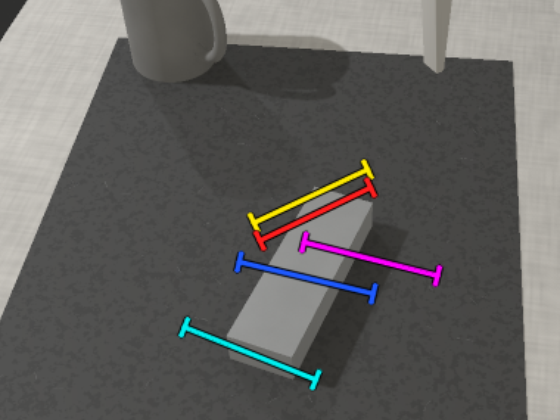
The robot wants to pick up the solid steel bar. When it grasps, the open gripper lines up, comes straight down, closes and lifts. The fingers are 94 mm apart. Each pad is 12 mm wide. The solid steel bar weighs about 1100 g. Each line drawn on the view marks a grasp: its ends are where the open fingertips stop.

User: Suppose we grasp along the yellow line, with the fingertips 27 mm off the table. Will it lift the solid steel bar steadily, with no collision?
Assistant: No
